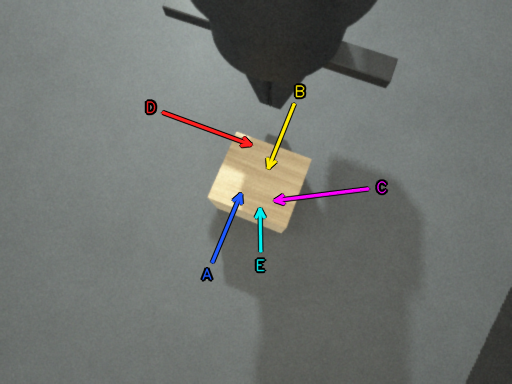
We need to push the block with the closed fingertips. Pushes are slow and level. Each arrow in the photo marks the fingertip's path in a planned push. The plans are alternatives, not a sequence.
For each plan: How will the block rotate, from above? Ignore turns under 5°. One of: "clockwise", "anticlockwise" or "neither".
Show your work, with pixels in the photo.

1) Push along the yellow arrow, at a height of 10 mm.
Center of mass: (260, 185)
Path: (294, 104) to (268, 167)
The line of the push goes through the center of mass.
That leaves almost no lever to turn it.
Answer: neither

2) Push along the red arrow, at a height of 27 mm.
Center of mass: (260, 185)
Path: (163, 112) to (250, 144)
Looking along the push, its line passes 19 mm left of the center of mass.
Pushing on the left turns it clockwise.
Answer: clockwise
